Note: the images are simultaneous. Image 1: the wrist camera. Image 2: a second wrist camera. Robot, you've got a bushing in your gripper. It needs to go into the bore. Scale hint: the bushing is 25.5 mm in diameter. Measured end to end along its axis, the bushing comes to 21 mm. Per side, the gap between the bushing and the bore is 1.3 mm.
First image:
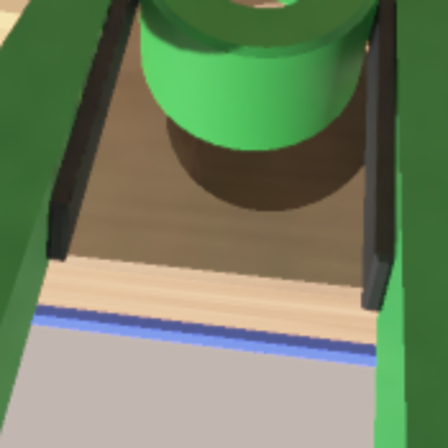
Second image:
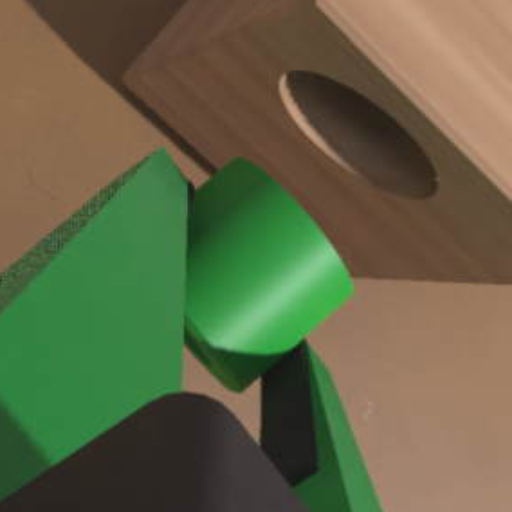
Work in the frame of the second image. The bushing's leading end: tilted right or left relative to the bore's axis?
right
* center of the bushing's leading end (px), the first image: (251, 49)
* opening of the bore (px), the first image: (274, 102)
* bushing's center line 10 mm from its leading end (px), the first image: (256, 3)
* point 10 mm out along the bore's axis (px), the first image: (263, 71)
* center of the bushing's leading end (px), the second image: (292, 227)
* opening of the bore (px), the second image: (357, 137)
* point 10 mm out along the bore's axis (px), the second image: (317, 188)
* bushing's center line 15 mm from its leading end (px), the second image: (211, 296)
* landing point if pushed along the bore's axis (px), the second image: (359, 139)
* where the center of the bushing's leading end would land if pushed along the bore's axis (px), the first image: (270, 102)
